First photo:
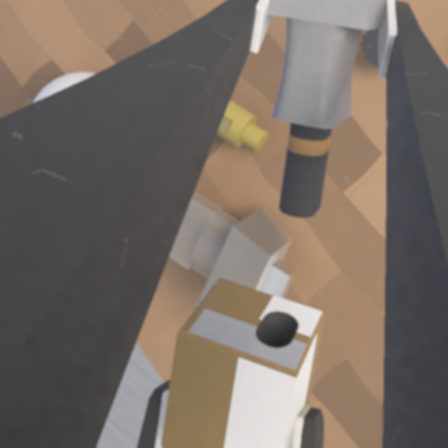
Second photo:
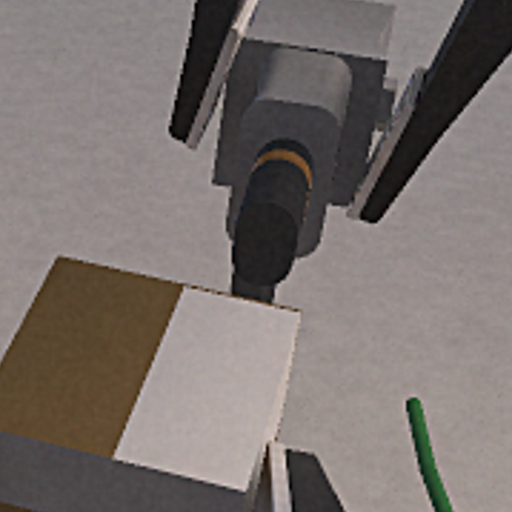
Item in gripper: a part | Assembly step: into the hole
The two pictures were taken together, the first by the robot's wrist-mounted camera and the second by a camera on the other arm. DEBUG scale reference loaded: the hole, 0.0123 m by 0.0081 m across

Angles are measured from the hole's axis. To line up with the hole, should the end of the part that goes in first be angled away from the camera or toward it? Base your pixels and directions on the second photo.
away
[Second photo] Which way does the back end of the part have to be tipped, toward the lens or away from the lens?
Toward the lens
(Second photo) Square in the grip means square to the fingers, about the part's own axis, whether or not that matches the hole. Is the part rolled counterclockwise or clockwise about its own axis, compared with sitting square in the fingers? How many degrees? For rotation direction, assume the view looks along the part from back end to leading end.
14 degrees clockwise
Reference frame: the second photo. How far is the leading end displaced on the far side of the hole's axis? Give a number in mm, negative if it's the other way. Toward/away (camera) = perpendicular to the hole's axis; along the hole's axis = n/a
1.8
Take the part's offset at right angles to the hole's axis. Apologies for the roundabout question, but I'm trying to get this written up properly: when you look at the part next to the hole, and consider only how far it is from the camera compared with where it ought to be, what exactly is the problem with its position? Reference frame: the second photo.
It's too far from the camera
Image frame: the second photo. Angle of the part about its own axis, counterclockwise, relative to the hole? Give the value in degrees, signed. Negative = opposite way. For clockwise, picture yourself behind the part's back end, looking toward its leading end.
-1
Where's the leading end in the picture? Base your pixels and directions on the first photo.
(299, 208)
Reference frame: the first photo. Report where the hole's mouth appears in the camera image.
(277, 328)
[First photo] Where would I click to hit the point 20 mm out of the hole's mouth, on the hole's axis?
(292, 244)
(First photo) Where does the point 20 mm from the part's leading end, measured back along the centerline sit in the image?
(313, 115)
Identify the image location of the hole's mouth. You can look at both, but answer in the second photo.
(217, 368)
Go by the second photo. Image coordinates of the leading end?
(264, 245)
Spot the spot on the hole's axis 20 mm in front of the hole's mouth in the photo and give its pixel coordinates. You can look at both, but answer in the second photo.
(254, 266)
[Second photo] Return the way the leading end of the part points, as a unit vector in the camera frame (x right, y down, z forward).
[-0.21, 0.52, -0.83]
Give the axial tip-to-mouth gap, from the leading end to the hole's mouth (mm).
27.2
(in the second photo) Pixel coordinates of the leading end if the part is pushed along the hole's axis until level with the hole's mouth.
(214, 380)
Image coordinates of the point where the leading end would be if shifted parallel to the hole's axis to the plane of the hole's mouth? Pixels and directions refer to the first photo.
(280, 324)
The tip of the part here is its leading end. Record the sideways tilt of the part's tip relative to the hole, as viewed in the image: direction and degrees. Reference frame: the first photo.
Right, 2°
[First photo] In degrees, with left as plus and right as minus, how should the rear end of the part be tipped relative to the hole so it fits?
-2°
